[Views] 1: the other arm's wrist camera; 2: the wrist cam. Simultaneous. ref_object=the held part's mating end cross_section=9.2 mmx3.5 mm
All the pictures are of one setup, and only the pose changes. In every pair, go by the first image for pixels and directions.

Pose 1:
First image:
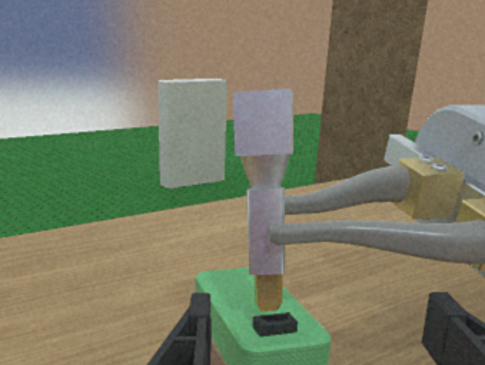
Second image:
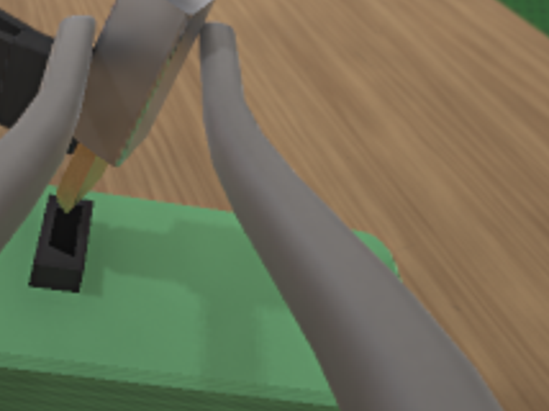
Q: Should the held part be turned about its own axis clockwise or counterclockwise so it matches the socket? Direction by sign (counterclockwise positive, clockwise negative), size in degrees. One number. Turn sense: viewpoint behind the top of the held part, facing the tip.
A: 26
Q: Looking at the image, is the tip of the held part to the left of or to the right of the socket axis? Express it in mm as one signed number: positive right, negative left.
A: -2.5
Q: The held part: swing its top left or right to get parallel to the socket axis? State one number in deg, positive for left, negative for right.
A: -5

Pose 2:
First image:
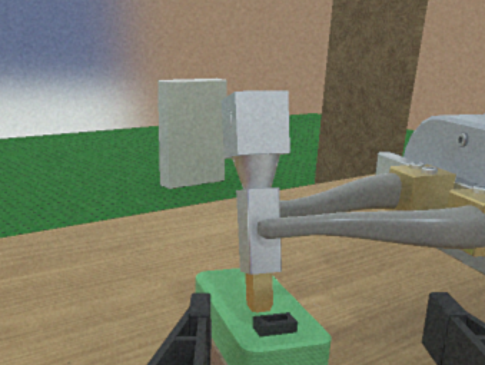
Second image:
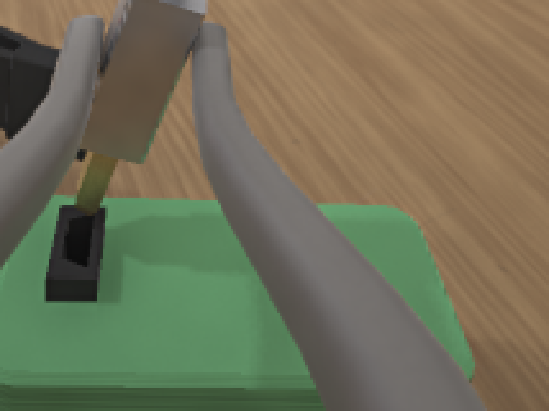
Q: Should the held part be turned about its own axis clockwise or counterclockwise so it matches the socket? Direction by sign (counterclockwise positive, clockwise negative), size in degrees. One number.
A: 0
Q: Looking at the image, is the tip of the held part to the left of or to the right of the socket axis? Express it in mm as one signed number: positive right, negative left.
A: -4.4
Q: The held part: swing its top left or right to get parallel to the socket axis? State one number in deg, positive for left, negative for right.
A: -6

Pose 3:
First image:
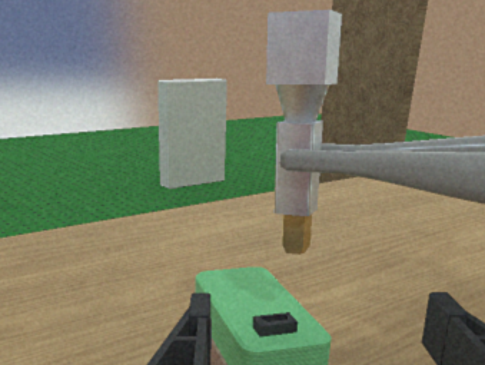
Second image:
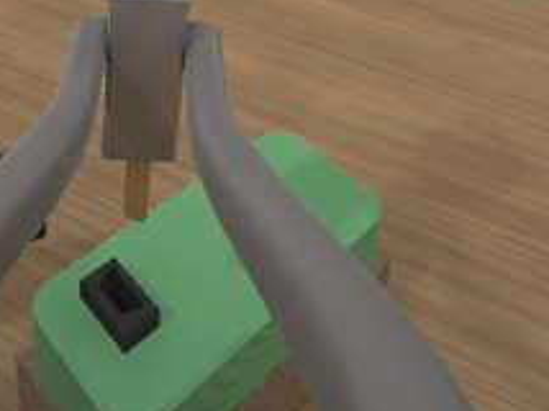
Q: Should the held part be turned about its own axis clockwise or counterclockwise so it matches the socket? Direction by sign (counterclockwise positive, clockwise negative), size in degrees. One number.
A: 40
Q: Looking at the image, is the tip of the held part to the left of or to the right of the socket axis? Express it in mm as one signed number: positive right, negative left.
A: 4.2
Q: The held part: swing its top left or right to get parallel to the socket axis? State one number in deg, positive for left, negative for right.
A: -2

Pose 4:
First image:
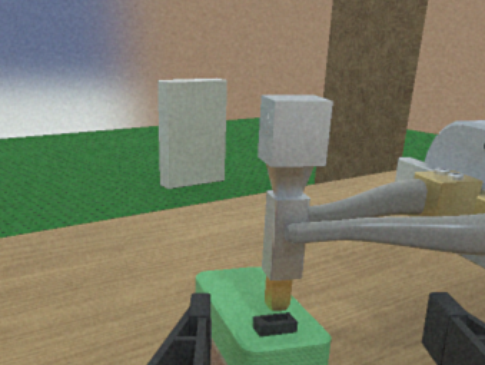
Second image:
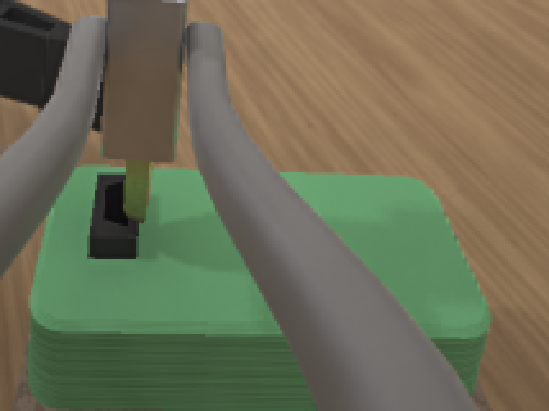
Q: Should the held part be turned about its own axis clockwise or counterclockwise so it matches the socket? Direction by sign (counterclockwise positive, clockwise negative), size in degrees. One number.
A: 5
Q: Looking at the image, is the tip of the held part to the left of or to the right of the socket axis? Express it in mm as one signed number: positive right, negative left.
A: 0.8
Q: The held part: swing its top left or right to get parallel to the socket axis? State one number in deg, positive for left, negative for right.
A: 0
